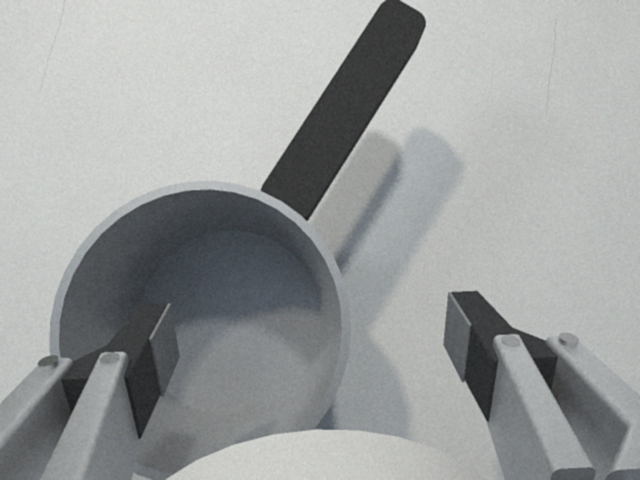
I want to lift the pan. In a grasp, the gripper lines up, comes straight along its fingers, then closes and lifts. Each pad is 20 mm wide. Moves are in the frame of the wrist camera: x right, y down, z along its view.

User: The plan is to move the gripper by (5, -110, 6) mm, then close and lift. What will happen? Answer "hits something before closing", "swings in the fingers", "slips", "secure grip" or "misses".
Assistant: misses
